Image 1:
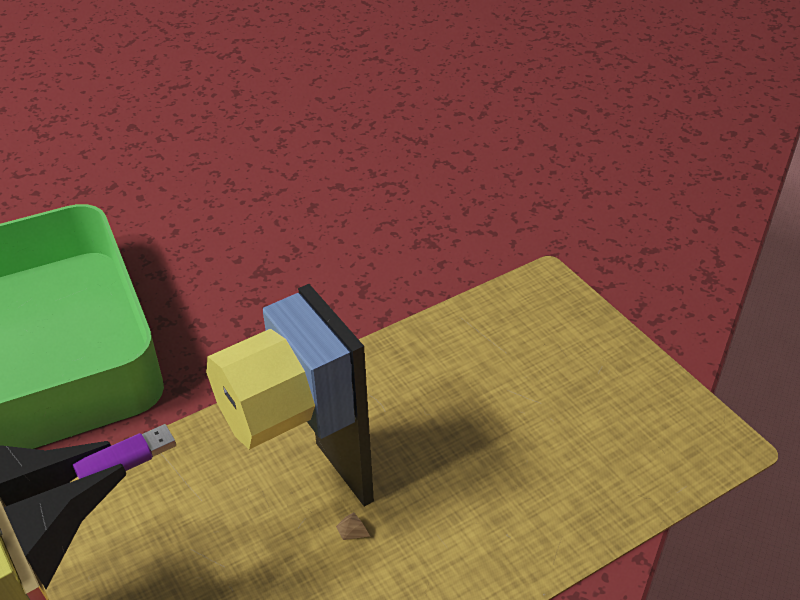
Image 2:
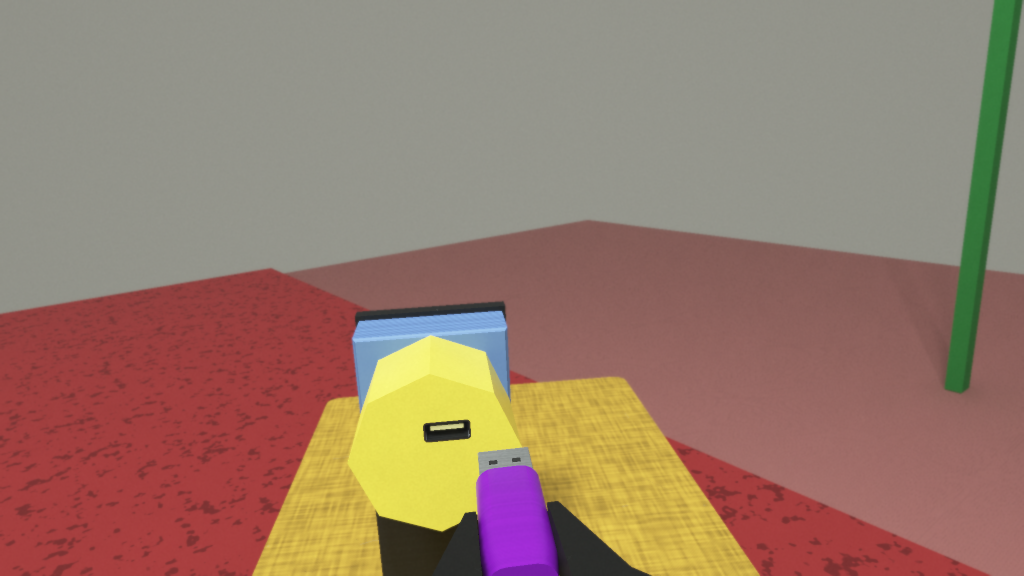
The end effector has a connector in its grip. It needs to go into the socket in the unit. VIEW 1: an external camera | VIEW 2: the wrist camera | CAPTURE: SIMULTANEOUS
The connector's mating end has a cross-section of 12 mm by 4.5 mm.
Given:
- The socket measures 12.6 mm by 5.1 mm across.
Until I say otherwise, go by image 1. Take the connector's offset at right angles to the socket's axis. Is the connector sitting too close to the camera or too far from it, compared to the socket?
Too close

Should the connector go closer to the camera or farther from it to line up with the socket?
Farther

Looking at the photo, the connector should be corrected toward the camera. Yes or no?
No

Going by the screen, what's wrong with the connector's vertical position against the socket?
It's low

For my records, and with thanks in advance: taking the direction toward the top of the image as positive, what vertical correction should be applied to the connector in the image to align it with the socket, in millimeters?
+4.0 mm
